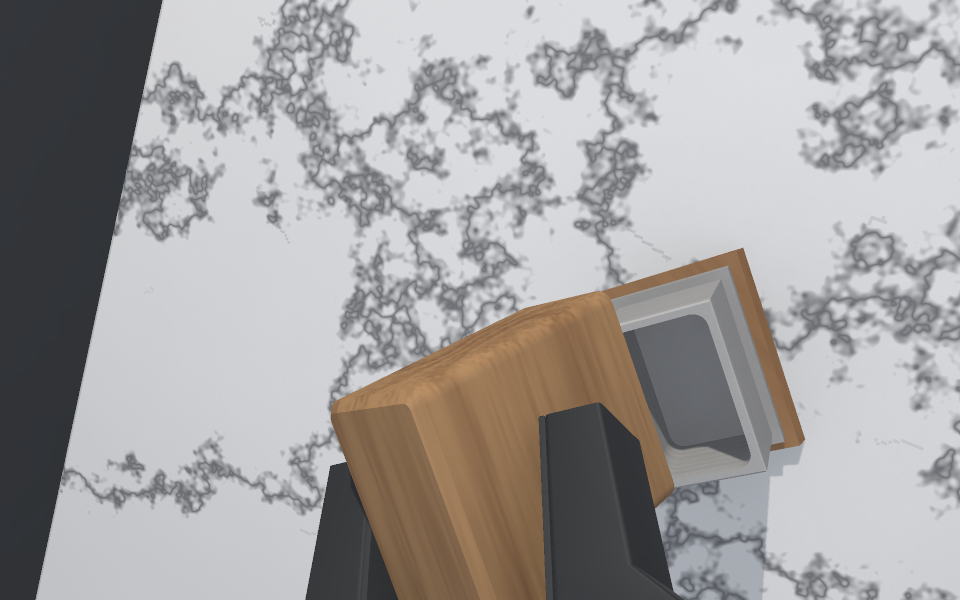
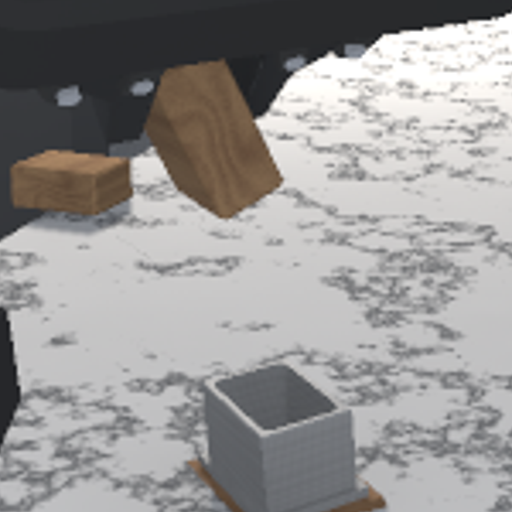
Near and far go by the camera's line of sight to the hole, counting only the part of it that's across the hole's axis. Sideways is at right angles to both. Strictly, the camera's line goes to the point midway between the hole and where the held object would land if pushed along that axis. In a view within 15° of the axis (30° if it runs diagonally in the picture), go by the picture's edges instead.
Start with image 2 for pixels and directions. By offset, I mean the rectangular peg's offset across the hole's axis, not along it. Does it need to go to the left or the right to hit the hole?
right

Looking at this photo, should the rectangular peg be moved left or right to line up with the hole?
It should be moved right.

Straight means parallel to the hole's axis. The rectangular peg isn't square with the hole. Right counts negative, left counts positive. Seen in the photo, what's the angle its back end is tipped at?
20°

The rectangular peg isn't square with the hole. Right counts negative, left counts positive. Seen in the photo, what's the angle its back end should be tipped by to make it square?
-20°

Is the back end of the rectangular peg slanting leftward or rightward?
It slants leftward.

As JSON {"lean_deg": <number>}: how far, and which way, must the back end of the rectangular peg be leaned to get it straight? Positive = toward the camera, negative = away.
{"lean_deg": -8}

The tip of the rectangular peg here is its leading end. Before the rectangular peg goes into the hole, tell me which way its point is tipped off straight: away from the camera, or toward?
Away

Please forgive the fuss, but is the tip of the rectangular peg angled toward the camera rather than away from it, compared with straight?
No

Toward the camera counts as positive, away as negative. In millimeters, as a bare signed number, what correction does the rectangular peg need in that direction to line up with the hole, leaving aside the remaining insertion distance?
16.0
